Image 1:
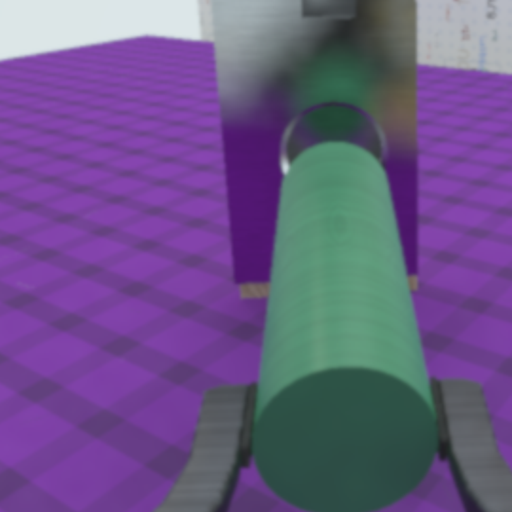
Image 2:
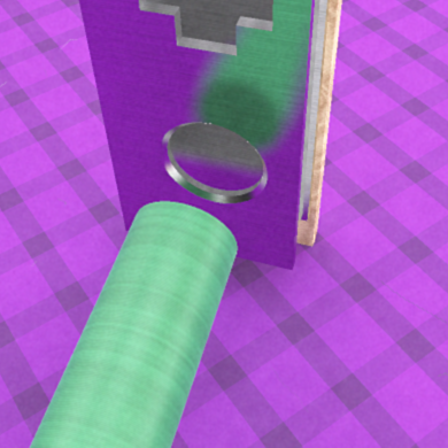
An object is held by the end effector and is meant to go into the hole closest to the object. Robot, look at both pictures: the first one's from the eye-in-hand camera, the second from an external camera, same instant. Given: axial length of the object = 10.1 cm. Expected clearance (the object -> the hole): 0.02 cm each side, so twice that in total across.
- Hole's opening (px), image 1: (334, 153)
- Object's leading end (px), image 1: (335, 191)
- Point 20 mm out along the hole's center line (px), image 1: (334, 174)
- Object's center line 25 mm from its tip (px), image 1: (336, 231)
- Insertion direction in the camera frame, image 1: [-0.07, -0.28, 0.96]
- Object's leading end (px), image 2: (185, 235)
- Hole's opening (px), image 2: (212, 164)
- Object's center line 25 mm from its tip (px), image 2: (155, 311)
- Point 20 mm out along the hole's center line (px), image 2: (191, 213)
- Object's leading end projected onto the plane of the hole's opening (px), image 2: (213, 172)
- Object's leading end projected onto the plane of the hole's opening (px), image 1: (335, 163)

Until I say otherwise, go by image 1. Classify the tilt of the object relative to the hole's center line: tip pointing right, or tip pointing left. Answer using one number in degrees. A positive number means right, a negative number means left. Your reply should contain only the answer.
-1

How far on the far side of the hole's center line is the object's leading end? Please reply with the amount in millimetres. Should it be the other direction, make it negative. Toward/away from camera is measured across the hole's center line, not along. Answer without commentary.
3

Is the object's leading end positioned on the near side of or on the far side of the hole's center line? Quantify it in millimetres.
3 mm to the far side

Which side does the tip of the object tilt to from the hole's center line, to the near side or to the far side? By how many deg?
3 deg to the near side

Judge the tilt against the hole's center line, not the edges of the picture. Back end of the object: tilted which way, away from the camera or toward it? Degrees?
Away from the camera, 3°
